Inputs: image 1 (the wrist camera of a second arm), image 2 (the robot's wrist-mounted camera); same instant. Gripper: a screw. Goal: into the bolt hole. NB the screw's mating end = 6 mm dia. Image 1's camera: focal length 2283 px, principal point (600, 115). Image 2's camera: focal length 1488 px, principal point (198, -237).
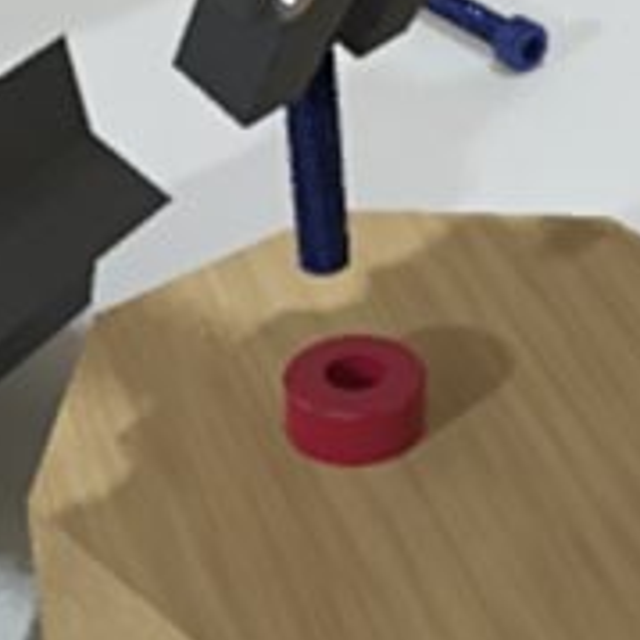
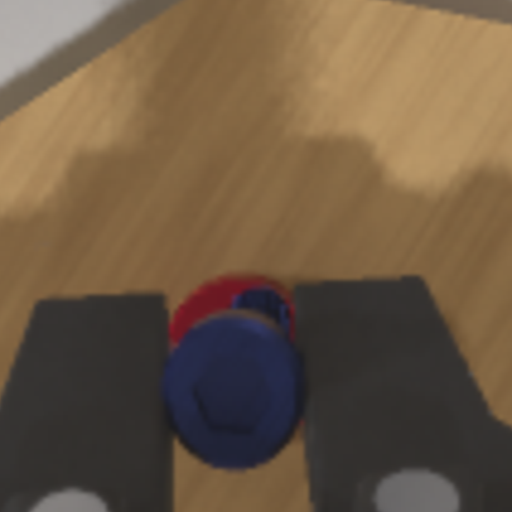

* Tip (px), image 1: (324, 263)
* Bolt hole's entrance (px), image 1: (354, 372)
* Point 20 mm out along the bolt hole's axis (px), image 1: (349, 213)
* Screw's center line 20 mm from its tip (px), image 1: (311, 101)
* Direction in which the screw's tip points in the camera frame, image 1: [0.01, 0.87, 0.50]
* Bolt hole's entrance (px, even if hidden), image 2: (241, 364)
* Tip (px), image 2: (260, 320)
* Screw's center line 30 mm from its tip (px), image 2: (241, 370)
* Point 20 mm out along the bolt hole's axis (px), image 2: (236, 403)
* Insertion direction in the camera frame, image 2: [0.05, 0.23, 0.97]
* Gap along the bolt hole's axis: 11.0 mm
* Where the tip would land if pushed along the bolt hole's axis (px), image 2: (260, 305)
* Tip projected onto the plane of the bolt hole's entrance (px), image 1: (328, 347)
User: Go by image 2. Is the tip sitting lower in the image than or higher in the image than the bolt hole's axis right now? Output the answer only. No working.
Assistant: Higher
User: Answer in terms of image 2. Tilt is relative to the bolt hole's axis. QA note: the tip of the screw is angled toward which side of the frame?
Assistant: Right
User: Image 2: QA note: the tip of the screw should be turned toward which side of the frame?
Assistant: Left
